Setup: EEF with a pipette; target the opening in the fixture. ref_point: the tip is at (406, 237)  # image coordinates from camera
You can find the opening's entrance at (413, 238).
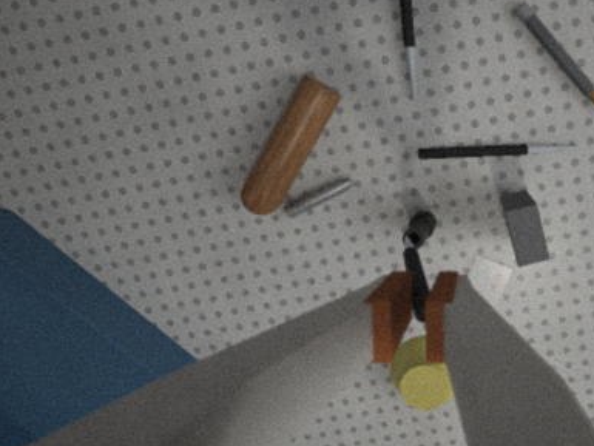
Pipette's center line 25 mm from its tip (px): (409, 249)

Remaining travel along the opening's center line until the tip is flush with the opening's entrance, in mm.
Unclear from this far: about 4 to 31 mm. A closer look would help.
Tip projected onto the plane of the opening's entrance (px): (410, 232)

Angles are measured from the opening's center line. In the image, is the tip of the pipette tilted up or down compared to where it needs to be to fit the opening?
up

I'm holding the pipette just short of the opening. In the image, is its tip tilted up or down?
Up

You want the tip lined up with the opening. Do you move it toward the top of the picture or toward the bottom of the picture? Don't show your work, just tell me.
Down

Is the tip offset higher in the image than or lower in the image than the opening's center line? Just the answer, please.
Higher
